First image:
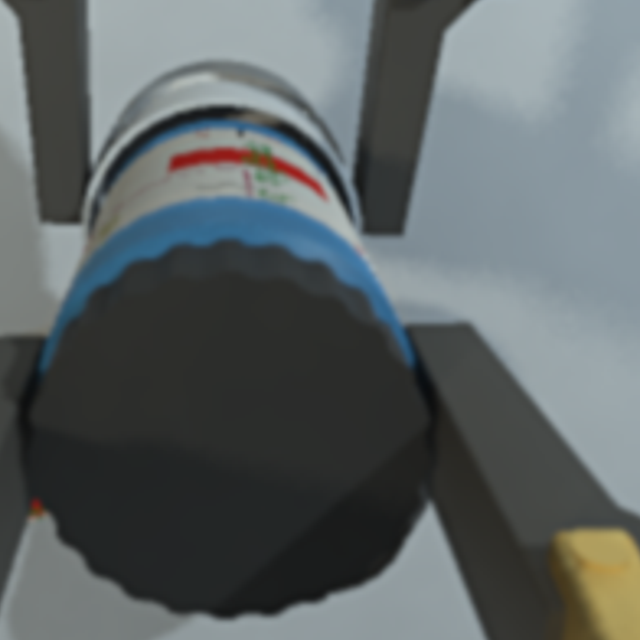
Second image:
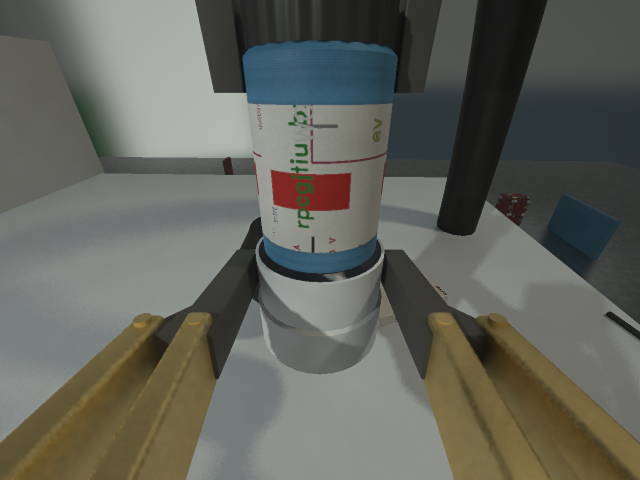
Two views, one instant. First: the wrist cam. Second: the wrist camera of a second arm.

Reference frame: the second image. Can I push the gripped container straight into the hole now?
Yes. It's lined up and straight, so guide it straight in.
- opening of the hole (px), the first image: (220, 237)
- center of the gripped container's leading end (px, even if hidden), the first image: (220, 238)
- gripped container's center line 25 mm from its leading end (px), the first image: (221, 279)
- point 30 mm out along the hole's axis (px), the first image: (222, 288)
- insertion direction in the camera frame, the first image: [0.03, -0.35, 0.94]
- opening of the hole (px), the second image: (319, 244)
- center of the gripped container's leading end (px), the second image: (319, 244)
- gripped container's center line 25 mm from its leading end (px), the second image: (319, 193)
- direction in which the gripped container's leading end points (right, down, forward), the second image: [0.00, 0.88, 0.48]
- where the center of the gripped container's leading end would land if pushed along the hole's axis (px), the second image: (319, 244)
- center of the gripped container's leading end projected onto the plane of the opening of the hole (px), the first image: (220, 237)
